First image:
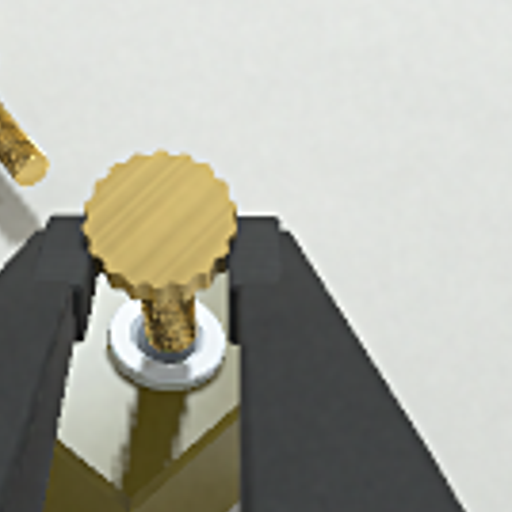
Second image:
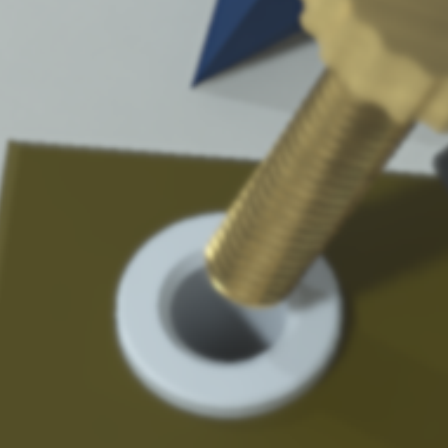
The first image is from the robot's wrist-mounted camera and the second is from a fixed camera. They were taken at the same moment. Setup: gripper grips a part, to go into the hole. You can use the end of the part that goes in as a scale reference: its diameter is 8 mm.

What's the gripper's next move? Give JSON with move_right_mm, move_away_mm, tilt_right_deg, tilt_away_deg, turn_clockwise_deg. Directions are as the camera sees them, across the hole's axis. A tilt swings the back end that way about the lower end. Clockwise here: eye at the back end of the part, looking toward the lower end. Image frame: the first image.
{"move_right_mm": -0.4, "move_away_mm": 1.9, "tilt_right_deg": 6, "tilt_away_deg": 20, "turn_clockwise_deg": 0}
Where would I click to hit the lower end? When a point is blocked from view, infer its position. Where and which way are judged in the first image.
(171, 330)
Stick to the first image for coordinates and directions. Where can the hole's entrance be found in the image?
(167, 335)
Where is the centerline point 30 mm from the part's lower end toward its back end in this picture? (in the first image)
(162, 246)
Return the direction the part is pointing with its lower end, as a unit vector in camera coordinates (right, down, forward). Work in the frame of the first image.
[0.01, 0.47, 0.88]
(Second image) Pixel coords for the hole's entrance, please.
(229, 305)
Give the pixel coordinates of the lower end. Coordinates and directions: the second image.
(248, 269)
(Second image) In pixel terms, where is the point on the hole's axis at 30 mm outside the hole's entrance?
(233, 95)
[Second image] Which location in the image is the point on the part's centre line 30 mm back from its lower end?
(403, 50)
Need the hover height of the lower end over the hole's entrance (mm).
3.7 mm
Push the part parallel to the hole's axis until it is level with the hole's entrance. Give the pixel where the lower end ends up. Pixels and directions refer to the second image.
(248, 292)
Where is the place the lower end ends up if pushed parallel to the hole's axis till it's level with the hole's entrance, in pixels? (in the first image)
(167, 345)
